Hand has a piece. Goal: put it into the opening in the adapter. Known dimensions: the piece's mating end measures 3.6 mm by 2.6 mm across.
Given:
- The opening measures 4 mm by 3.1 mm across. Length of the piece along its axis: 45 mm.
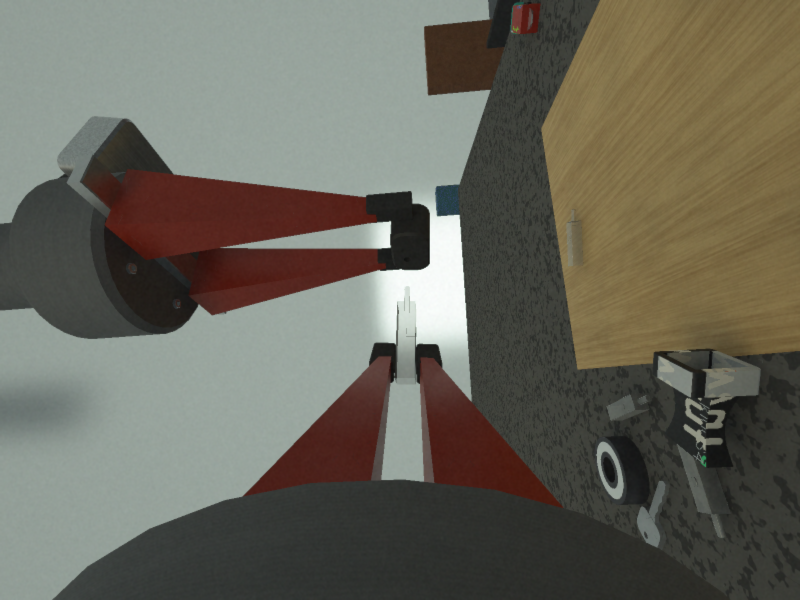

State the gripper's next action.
It's lined up and straight, so slide it straight in.
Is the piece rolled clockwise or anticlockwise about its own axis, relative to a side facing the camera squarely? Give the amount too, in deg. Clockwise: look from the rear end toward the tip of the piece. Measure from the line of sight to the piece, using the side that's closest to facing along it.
Can't tell exactly from this view: probably between 26° clockwise and 31° anticlockwise. A closer look or another angle would help.
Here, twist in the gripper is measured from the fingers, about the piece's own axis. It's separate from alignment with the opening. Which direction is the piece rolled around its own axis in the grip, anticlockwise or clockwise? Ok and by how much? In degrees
Can't tell exactly from this view: probably between 38° clockwise and 19° anticlockwise. I'd look again from closer, or from another side.
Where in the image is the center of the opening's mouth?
(407, 259)
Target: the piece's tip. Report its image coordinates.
(407, 287)
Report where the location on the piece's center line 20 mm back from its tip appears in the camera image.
(406, 326)
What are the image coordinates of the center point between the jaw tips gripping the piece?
(405, 353)
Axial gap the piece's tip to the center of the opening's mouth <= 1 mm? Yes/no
no
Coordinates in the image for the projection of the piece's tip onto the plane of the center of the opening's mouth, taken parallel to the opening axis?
(408, 259)
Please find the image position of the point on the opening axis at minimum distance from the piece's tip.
(406, 287)
